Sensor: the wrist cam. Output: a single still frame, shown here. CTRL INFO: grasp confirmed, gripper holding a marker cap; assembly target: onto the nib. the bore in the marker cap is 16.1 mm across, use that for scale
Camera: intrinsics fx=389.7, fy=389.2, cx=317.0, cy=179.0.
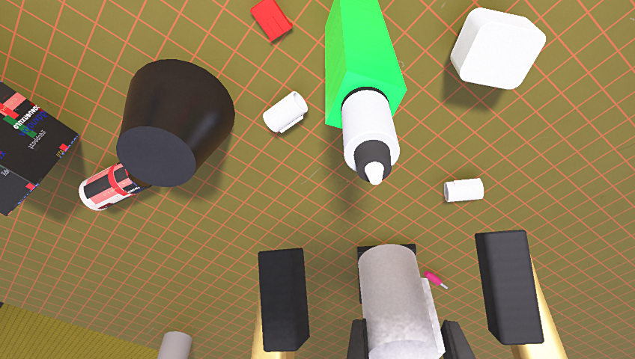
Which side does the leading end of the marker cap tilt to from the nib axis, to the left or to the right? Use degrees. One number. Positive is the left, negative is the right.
+0.8
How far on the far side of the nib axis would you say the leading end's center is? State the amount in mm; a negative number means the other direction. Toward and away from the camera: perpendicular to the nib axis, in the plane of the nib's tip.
+13.2
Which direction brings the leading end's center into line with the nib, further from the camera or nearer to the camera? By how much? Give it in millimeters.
13.2 mm nearer
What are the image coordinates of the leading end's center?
(386, 261)
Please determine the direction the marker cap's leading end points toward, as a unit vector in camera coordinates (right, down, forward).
[0.00, -0.66, 0.75]
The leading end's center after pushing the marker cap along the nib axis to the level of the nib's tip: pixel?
(378, 205)
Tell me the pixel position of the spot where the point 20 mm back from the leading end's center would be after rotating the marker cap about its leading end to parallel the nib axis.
(394, 316)
